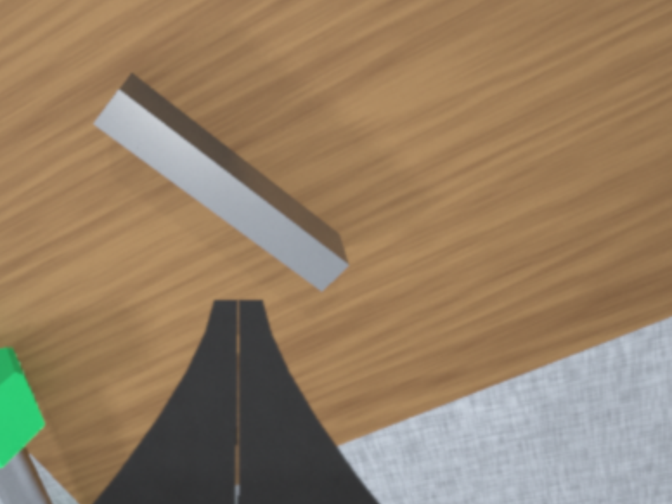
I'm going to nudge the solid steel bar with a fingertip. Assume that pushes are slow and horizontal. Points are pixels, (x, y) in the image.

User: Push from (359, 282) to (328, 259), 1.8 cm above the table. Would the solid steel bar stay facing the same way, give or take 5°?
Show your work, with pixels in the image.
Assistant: In the image, it goes mostly left.
The center of mass is at (229, 184).
The push's line passes through the center of mass.
Pushing left, through the center of mass, slides it with almost no turn.
Answer: Yes.
